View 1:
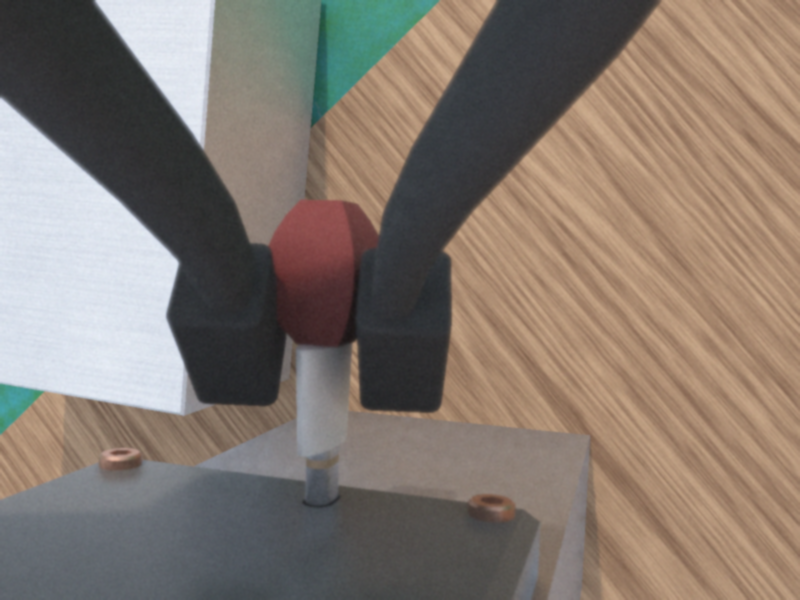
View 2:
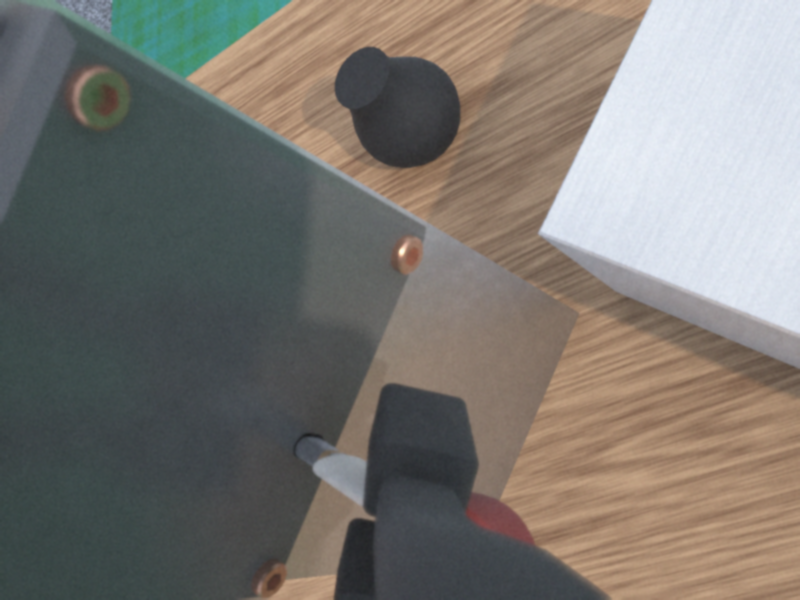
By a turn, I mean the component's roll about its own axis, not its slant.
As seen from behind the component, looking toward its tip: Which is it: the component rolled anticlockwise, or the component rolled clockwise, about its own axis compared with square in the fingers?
Clockwise
